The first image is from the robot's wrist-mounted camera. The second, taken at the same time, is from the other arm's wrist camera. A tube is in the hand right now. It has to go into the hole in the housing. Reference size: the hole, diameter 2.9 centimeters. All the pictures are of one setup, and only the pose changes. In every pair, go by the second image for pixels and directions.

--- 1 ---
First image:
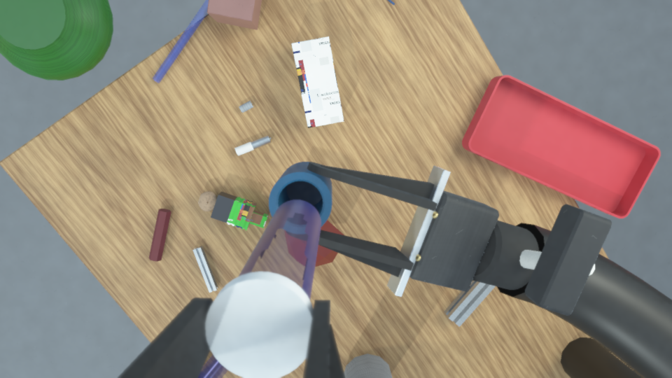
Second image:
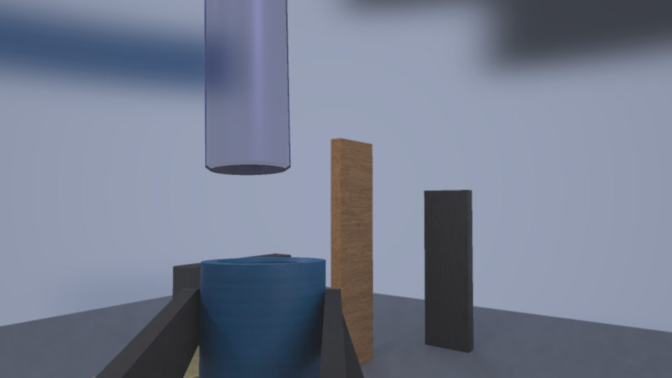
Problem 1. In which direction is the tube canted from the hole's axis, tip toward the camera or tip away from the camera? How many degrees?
1° toward
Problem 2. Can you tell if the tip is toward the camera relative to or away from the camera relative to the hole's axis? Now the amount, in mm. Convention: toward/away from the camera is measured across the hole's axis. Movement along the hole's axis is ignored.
1.0 mm toward
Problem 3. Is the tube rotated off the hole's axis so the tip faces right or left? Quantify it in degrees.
1° right
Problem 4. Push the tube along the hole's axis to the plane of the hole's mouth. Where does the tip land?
(247, 260)
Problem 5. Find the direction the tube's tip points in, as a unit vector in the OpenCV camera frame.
[0.03, 0.99, -0.10]

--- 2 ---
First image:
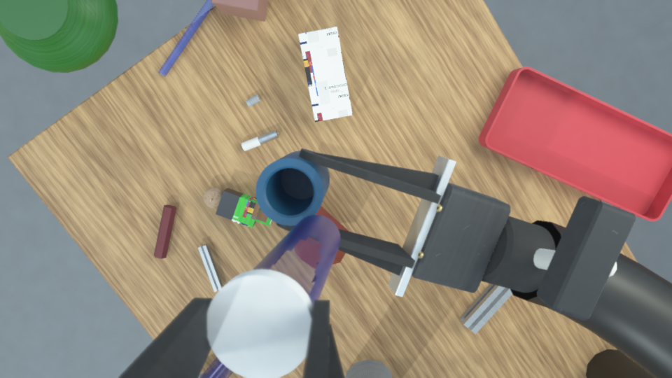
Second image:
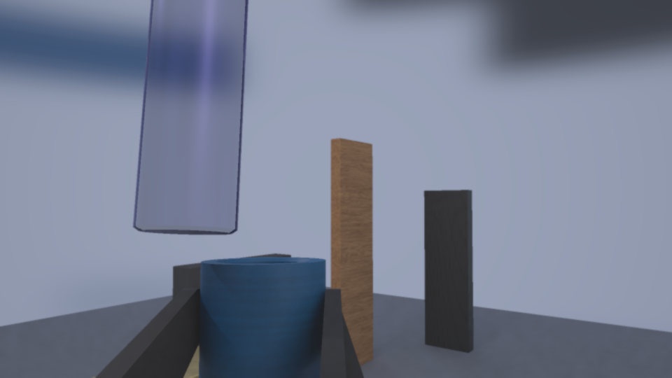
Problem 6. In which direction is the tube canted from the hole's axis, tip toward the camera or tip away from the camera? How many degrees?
3° toward
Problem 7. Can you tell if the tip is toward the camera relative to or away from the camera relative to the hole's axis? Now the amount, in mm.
19.8 mm toward
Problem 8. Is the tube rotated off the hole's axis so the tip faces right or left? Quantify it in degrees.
2° left
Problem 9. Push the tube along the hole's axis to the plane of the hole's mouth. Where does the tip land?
(185, 266)
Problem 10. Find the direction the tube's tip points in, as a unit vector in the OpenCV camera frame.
[-0.02, 0.99, -0.15]

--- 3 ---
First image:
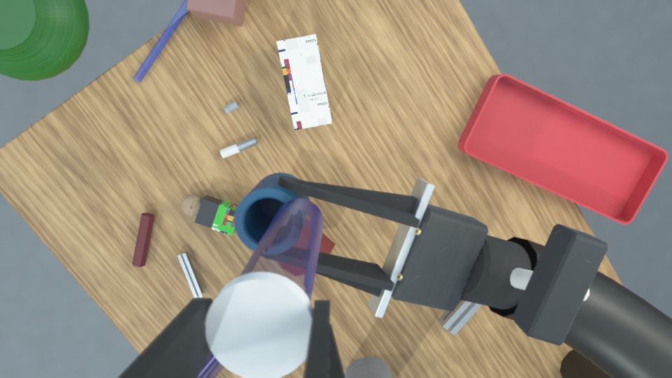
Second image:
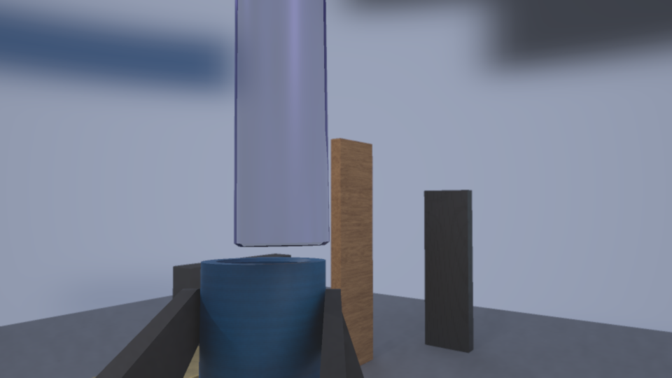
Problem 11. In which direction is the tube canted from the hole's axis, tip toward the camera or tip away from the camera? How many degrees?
1° toward
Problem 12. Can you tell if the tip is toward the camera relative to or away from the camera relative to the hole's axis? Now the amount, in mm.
18.2 mm toward
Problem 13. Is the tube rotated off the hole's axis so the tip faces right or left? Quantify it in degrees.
1° right
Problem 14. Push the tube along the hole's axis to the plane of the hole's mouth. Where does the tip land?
(282, 263)
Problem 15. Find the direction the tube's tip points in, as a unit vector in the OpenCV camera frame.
[0.02, 0.99, -0.10]

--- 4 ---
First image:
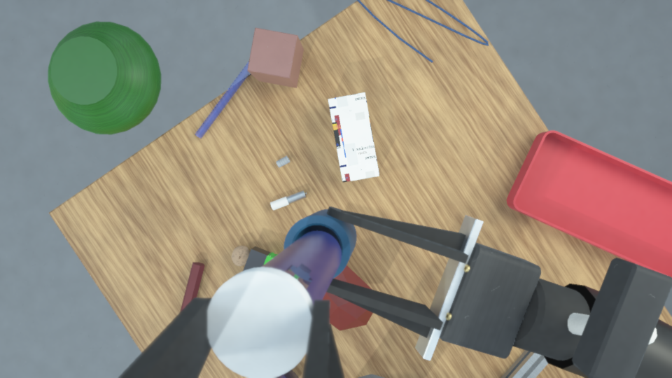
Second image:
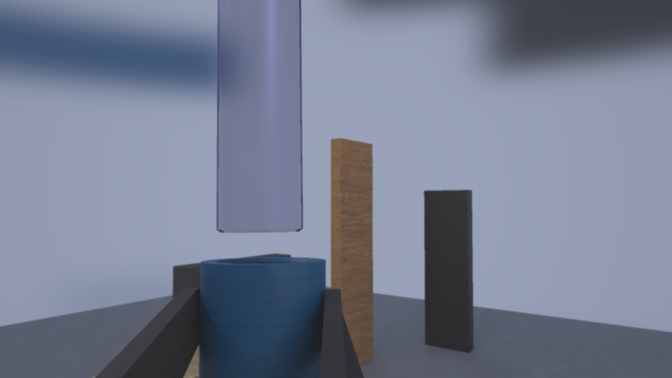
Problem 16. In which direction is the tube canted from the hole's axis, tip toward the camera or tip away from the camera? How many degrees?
0°
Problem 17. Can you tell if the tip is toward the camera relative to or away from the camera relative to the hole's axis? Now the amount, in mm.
2.3 mm toward
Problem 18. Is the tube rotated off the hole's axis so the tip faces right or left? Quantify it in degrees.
1° right
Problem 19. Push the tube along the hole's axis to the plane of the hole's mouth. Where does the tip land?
(260, 260)
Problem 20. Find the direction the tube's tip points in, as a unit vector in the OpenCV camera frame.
[0.02, 1.00, -0.08]

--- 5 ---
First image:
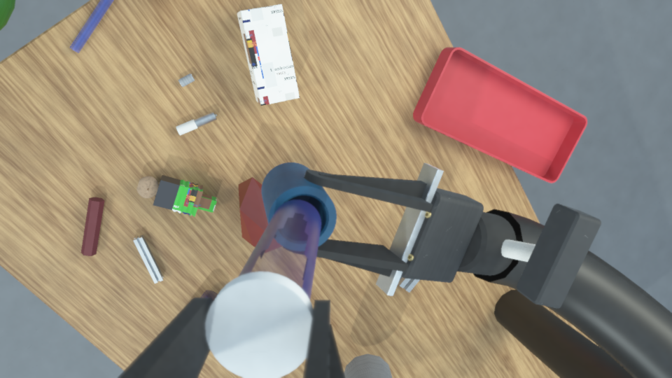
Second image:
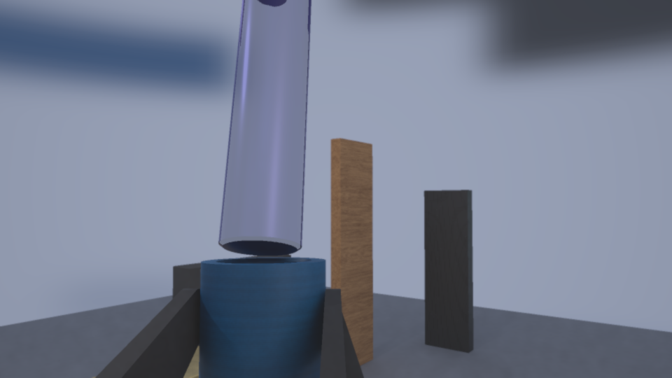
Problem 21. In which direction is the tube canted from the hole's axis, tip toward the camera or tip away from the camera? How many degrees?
14° toward
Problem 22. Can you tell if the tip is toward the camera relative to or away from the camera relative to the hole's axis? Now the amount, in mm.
3.9 mm away
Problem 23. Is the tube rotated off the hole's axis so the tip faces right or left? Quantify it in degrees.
3° left
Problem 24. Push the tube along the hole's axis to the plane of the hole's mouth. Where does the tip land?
(260, 259)
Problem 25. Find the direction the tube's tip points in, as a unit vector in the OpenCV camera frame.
[-0.01, 0.94, -0.33]
